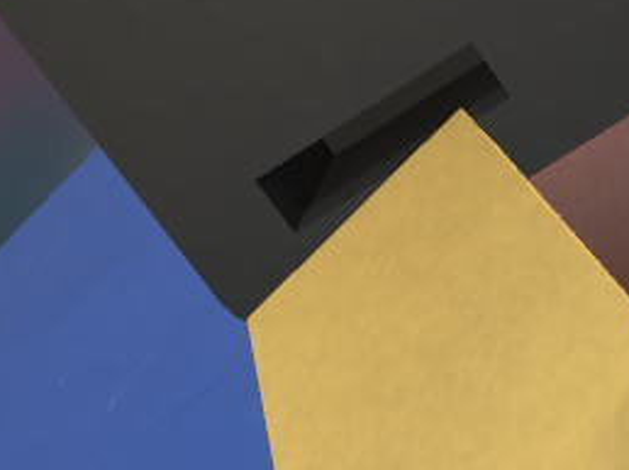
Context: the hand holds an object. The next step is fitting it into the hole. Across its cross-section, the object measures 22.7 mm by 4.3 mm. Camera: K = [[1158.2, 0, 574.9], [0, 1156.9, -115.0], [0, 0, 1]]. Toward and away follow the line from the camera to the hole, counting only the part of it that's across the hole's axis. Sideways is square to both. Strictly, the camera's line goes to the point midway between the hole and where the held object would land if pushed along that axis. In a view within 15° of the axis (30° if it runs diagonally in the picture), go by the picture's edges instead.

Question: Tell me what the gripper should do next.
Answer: Tilt the object's tail end 18° left and 10° to the far side, pivoting on its tip. Roll it 7° clockwise, as seen from its tail end. Move the object 2 mm left. Then slide it straight in.
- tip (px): (374, 227)
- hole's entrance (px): (382, 139)
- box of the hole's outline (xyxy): [255, 41, 511, 233]
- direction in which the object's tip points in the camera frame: [-0.35, -0.12, 0.93]
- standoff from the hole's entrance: 17 mm
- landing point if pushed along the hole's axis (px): (405, 143)
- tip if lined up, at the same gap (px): (346, 222)
